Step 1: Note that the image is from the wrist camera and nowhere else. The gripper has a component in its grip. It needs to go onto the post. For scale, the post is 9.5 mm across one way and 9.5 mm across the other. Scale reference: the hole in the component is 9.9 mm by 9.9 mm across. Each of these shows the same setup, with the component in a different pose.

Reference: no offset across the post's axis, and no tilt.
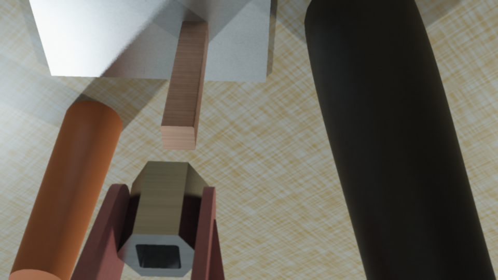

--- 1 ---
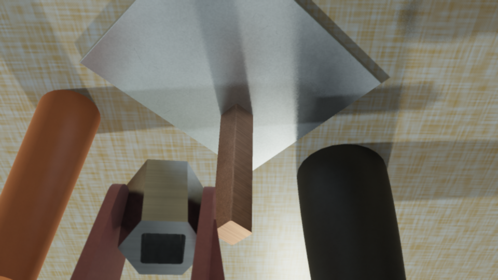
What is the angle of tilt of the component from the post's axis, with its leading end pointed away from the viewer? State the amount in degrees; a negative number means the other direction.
9.8
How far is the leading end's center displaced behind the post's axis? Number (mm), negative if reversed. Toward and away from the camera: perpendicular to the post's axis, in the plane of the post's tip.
-28.3
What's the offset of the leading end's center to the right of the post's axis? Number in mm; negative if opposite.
-20.2
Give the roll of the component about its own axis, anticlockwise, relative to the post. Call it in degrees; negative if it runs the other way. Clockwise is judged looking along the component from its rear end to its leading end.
35.6
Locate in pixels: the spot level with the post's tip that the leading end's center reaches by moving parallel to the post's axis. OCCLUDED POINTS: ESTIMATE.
(169, 166)

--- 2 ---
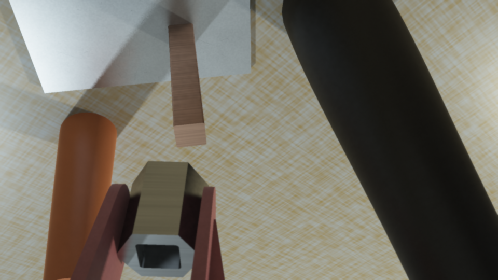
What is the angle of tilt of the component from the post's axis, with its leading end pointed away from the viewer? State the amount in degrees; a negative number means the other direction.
0.6
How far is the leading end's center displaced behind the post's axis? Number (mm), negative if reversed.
-6.9
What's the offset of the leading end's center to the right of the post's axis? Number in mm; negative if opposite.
-6.4
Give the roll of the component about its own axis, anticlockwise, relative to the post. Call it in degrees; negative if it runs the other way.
-2.5
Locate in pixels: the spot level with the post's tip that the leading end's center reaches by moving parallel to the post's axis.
(168, 120)
